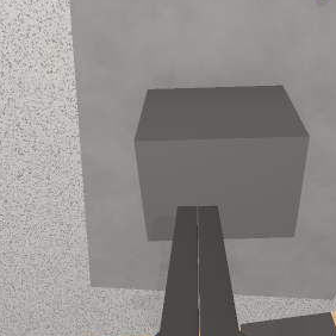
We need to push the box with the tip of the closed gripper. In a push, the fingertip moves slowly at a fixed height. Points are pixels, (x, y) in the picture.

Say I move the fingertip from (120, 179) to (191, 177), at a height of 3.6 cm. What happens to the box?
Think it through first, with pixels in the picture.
In the picture, it goes mostly right.
The center of mass is at (217, 160). Projected to the push's height, it's at (217, 154).
The push's line passes below the center of mass.
Pushing right, below the center of mass, turns it counterclockwise.
Answer: It slides, and turns counterclockwise by about 15° (seen from above).
